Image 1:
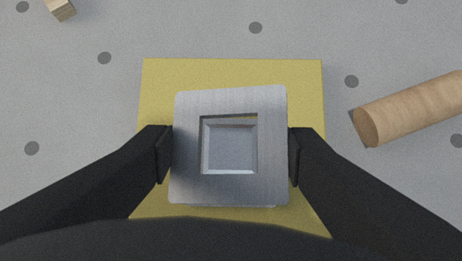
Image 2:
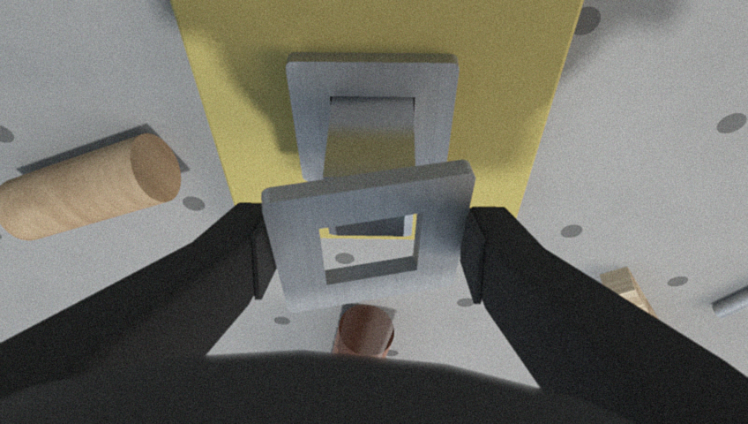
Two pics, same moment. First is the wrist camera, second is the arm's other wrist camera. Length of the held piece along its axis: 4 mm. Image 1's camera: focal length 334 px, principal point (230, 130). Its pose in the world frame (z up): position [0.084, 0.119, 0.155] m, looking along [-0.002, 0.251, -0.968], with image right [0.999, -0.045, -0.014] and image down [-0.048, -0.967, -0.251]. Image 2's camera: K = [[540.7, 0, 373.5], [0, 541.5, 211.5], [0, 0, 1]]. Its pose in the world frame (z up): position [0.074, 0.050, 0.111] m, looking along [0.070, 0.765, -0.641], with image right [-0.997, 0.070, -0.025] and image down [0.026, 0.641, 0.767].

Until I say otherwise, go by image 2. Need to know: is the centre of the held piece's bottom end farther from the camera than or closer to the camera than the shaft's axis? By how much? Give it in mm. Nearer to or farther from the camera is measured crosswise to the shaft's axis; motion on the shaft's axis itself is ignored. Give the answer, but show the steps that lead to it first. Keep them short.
Leading end at (368, 236), shaft at (369, 214)
Gap along the axis ≈ 6.3 mm
Pushed straight on, it lands at (369, 213)
Its miss has a component of 0.8 px closer to the camera
Scale that way ≈ 2.84 px/mm
Offset = 0.8 / 2.84 = 0.3 mm
Final answer: 0.3 mm closer
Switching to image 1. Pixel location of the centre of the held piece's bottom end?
(230, 145)
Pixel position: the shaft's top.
(230, 148)
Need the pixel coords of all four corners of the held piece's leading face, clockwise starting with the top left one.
(179, 95), (286, 88), (289, 205), (172, 203)
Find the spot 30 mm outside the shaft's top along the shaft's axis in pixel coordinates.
(228, 127)
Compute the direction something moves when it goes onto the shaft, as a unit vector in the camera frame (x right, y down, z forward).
[0.01, 0.25, 0.97]
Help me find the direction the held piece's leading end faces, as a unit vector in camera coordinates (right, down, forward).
[0.23, 0.26, 0.94]
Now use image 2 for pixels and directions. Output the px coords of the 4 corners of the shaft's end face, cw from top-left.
(331, 190), (406, 191), (403, 236), (336, 235)
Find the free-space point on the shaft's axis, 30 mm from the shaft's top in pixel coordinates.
(364, 336)
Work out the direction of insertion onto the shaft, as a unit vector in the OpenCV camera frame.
[0.02, -0.77, 0.64]
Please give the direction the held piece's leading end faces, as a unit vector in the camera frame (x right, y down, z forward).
[-0.19, -0.76, 0.62]
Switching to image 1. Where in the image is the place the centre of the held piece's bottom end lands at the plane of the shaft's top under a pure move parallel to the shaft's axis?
(230, 149)
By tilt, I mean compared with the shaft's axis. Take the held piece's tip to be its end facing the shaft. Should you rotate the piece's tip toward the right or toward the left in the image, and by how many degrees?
Toward the left, 12°
